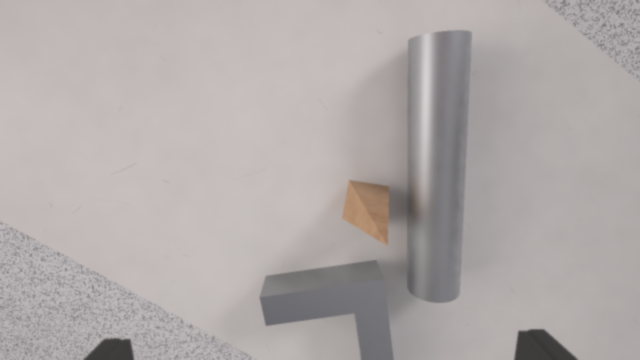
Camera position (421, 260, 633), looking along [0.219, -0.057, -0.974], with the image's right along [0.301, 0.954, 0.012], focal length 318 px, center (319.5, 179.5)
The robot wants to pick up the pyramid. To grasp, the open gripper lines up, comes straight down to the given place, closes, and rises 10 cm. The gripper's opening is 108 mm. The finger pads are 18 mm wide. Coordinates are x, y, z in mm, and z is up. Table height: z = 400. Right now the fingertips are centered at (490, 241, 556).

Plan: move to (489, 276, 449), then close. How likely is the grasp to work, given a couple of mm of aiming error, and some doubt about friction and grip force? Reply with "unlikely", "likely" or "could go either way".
could go either way

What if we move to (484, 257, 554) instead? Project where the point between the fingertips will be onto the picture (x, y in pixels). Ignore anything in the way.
(374, 323)

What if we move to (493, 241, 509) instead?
(325, 282)

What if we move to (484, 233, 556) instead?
(291, 351)

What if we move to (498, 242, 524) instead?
(333, 314)

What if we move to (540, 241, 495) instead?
(351, 347)

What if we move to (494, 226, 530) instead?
(288, 327)
